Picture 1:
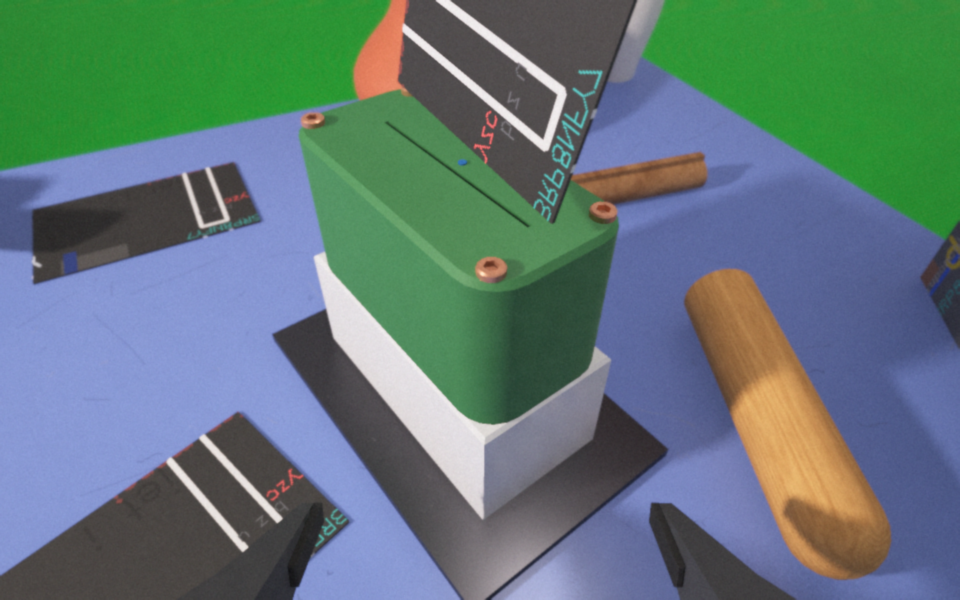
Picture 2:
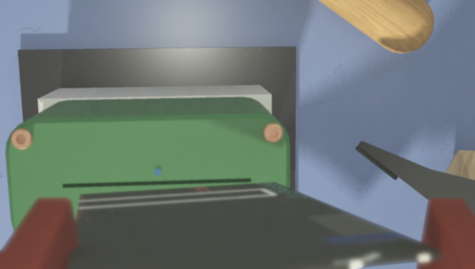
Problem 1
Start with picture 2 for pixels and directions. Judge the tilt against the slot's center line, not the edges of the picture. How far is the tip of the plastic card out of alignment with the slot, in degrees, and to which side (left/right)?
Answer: 9 degrees, left
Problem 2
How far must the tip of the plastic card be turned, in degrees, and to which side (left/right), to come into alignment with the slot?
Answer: 9 degrees, right
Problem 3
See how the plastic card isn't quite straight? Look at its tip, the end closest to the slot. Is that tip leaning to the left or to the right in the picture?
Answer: Left
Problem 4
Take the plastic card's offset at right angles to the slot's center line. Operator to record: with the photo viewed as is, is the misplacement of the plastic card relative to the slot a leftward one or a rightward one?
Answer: Rightward
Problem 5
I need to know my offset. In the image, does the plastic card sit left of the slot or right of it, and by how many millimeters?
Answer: Right of it, 7 mm
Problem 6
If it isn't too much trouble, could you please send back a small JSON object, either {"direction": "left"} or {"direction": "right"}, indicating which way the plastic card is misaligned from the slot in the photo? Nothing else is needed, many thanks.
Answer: {"direction": "right"}
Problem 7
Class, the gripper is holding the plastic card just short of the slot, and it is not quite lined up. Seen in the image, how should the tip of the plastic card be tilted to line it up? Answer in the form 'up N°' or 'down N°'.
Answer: up 8°
